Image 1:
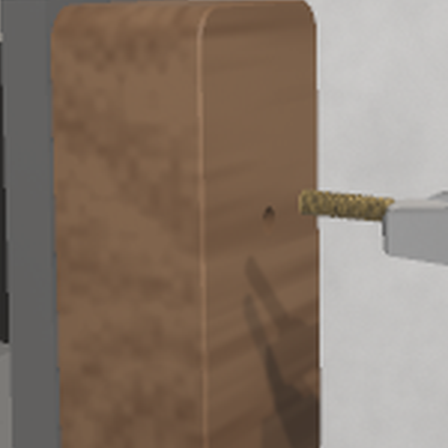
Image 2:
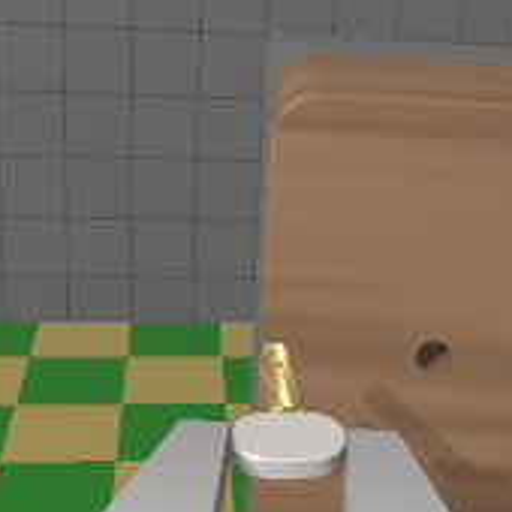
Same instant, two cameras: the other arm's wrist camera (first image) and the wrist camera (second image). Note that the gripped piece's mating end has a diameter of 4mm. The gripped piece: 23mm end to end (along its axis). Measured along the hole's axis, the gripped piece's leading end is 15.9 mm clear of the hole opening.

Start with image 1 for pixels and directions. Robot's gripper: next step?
Tilt the gripped piece's rear end 2.6 deg up in the image and 5.8 deg closer to the camera, pivoting on its leading end. Move the gripped piece 3.4 mm down in the image and 23.3 mm farther from the camera. Then slide it straight in.
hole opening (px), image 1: x=268, y=221
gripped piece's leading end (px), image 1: x=302, y=201
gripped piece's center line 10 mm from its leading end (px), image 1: x=366, y=208
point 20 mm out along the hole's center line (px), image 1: x=380, y=227
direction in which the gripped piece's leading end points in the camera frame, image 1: [-0.94, -0.08, 0.32]
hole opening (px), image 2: x=433, y=357
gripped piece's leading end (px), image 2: x=275, y=356
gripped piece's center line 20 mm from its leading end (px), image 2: x=289, y=452
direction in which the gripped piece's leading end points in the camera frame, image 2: [-0.12, -0.39, 0.91]
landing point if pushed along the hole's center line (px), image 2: x=277, y=303
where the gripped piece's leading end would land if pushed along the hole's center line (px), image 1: x=208, y=196
